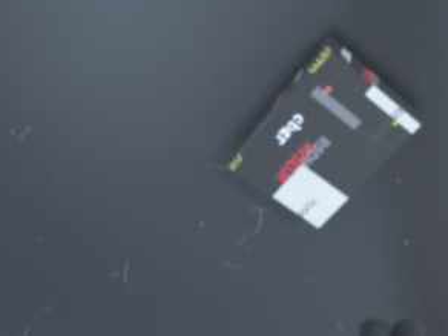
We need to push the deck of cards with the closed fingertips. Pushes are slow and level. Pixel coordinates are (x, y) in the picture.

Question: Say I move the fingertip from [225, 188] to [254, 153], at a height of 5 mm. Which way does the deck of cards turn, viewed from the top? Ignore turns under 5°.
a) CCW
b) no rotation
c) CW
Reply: c

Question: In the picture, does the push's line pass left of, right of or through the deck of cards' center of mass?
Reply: Left of it

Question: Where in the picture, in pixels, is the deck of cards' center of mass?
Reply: [322, 139]

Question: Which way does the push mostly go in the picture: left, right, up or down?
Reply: up
